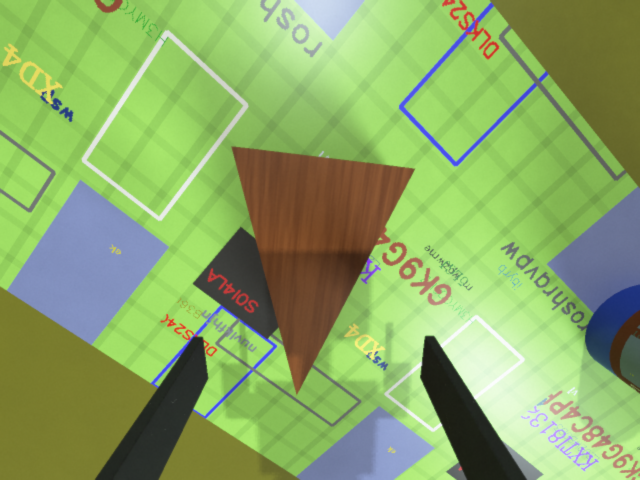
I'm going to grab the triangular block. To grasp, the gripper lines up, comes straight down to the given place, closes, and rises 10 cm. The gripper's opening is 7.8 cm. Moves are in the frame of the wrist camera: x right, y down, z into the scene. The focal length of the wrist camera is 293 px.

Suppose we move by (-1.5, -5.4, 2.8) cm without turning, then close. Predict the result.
A finger hits the triangular block on the way in.

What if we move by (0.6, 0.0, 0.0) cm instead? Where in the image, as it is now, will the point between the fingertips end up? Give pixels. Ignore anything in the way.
(329, 356)

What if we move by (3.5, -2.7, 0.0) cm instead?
(411, 281)

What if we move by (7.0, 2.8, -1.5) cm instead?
(537, 464)
